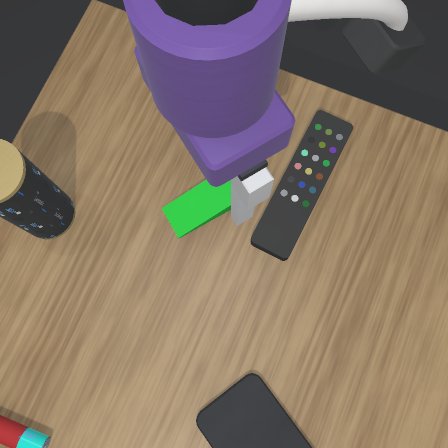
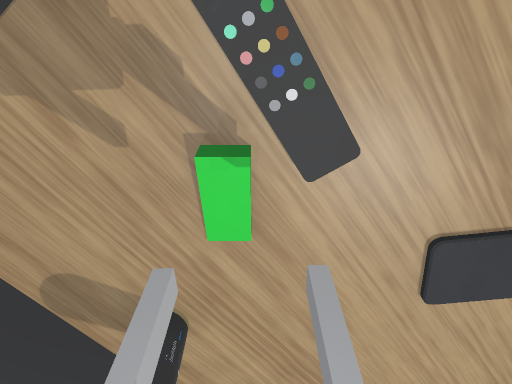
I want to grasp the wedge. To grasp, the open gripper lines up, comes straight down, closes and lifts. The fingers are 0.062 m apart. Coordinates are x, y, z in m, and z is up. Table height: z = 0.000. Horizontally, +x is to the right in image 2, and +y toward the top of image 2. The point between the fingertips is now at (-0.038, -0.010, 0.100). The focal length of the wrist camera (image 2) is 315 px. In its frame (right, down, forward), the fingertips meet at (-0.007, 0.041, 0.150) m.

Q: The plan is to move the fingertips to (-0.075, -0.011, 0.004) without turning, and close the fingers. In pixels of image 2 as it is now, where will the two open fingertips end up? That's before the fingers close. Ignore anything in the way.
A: (156, 188) and (238, 186)

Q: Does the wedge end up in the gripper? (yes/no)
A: no
